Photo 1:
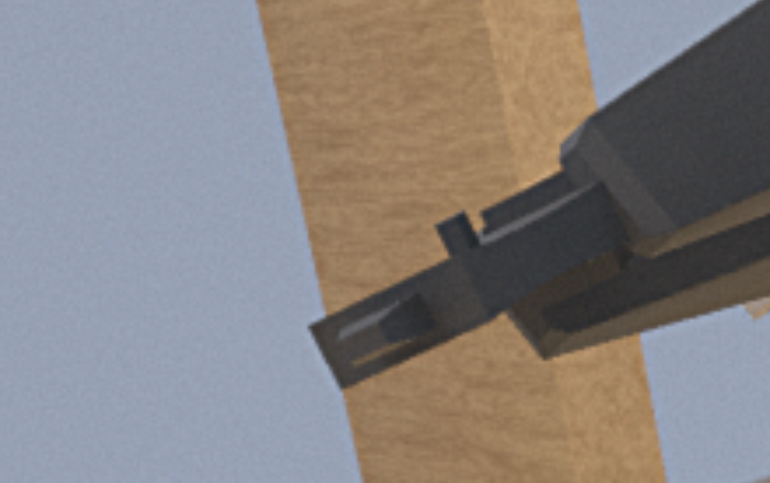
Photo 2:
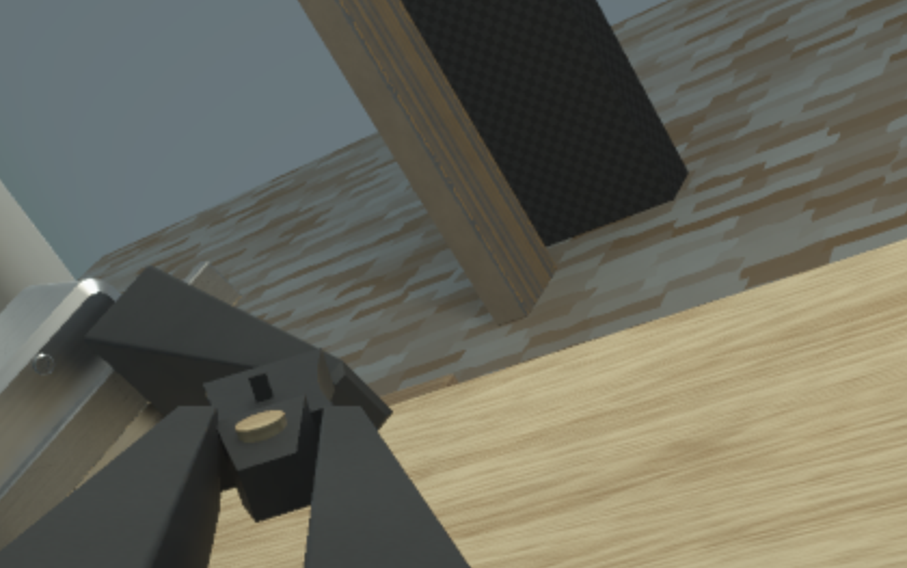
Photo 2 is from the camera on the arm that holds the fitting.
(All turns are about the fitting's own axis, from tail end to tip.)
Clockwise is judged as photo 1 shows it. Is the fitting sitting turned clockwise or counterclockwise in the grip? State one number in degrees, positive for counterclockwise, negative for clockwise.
-17
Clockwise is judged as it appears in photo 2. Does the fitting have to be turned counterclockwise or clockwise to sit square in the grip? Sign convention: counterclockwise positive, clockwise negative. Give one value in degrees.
-17
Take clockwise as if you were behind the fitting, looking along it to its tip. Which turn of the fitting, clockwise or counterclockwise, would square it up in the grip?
Clockwise
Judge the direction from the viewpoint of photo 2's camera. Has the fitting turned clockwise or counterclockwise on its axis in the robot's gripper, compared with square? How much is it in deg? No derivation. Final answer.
Counterclockwise, 17 degrees
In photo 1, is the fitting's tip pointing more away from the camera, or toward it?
Toward
